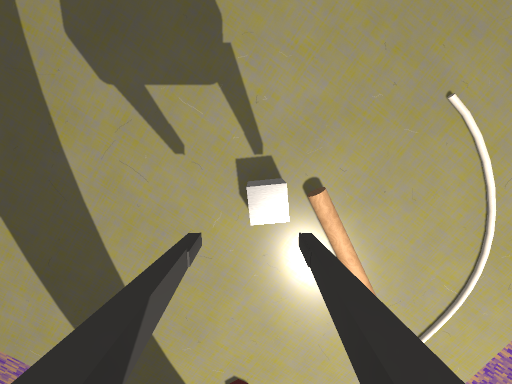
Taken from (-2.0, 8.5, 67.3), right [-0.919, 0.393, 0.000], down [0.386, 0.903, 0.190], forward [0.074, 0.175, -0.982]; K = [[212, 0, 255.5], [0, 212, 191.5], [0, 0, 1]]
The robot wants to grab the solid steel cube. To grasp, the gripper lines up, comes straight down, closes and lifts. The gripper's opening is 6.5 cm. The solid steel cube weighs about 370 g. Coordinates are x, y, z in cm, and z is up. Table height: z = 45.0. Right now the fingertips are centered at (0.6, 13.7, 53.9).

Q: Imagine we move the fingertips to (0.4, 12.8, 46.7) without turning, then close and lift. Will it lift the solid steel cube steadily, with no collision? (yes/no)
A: no

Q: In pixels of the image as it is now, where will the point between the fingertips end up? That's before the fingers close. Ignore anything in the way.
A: (250, 201)

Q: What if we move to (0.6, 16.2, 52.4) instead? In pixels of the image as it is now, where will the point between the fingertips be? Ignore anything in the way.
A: (263, 259)

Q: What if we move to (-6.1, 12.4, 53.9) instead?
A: (338, 182)

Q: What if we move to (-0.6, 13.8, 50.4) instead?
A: (265, 218)

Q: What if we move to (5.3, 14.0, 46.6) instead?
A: (211, 228)
